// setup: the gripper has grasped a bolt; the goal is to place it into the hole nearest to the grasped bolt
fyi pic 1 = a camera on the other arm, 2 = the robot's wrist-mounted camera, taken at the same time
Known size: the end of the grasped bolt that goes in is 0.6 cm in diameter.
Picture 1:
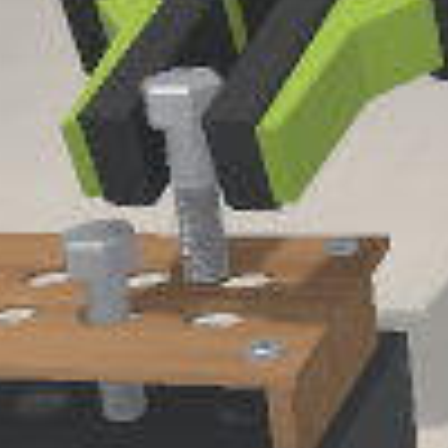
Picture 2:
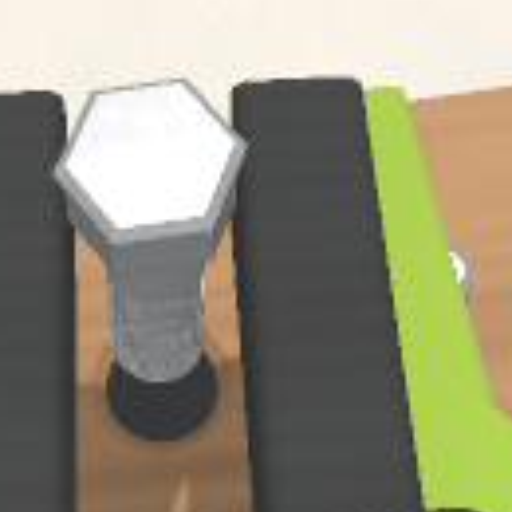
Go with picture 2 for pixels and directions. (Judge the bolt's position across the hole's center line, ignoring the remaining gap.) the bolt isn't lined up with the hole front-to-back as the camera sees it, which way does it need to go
forward, toward the camera

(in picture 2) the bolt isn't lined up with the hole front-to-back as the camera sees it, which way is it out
back, away from the camera

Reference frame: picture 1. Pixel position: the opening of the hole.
(213, 313)

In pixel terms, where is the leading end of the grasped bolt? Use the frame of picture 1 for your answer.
(207, 274)

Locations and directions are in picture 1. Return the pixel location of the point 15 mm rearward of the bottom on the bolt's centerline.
(192, 163)

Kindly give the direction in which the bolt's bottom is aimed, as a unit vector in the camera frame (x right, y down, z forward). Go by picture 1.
[0.13, 0.92, 0.36]

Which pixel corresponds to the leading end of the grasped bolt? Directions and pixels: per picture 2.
(158, 339)

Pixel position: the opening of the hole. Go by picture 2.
(161, 381)

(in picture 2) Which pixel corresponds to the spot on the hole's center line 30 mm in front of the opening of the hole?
(152, 179)

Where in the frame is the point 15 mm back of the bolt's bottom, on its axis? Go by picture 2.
(153, 240)

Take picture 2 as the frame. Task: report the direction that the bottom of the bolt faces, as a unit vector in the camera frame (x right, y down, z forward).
[0.00, 0.60, 0.80]

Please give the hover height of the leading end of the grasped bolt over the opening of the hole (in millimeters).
5.7

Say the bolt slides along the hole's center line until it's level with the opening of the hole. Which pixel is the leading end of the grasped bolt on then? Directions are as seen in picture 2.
(159, 373)

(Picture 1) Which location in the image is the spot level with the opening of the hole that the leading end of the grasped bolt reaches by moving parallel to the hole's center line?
(212, 315)
